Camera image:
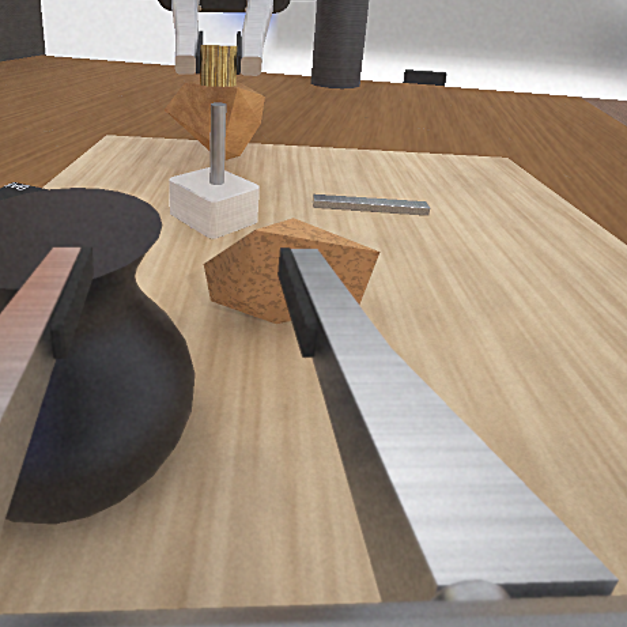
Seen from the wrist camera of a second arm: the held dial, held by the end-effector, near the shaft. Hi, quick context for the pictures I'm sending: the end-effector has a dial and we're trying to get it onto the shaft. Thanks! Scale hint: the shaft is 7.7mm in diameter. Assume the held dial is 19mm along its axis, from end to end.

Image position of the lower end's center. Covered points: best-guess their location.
[218, 85]
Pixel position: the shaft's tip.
[218, 104]
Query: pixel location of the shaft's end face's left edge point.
[210, 104]
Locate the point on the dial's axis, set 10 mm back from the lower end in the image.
[218, 63]
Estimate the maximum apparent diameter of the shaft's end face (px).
15
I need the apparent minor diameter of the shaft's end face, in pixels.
3
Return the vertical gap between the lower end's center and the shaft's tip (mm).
10.3
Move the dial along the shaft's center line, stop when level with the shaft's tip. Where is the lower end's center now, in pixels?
[217, 106]
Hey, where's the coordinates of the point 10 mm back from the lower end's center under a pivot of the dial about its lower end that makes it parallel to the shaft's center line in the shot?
[218, 64]
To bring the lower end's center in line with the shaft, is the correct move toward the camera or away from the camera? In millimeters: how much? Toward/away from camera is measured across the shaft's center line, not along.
Hard to tell from this view: probably between 1.0 mm toward and 13.0 mm away. I'd look again from closer, or from another side.
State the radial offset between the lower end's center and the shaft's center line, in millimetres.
3.7
